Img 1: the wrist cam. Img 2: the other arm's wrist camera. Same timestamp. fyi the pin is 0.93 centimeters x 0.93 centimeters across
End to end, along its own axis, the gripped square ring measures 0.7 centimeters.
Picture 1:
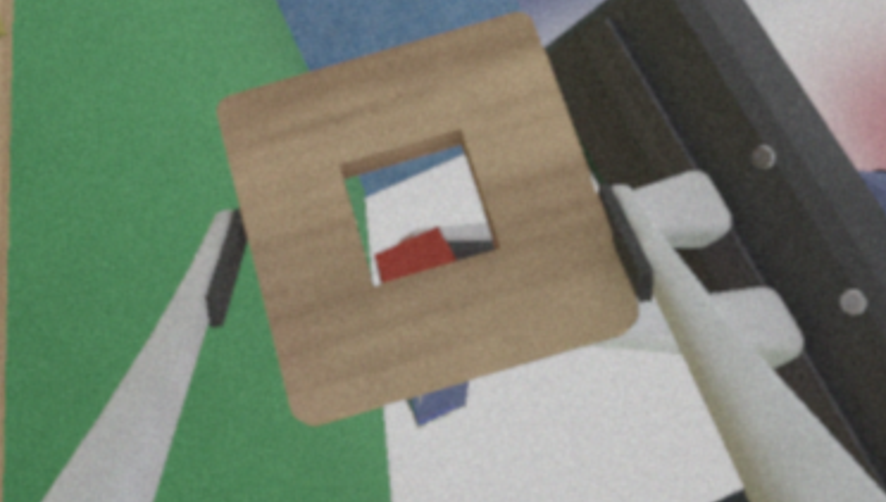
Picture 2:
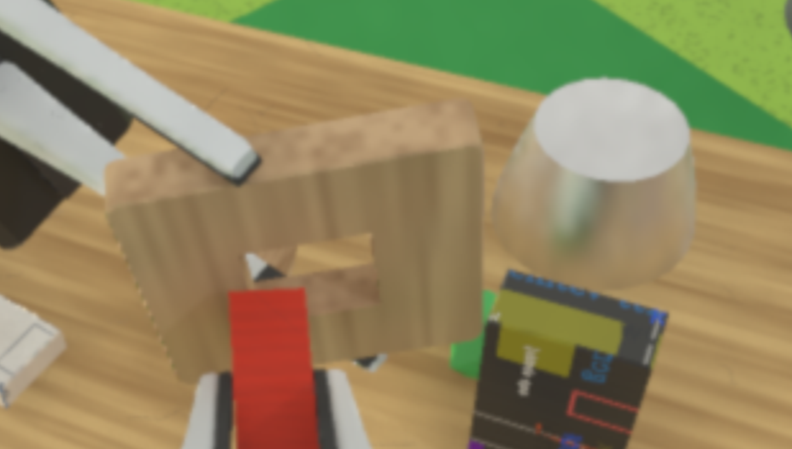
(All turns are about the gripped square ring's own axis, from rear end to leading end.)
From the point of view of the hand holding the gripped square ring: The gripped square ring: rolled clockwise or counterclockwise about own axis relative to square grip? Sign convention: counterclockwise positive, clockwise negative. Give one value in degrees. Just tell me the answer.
+13
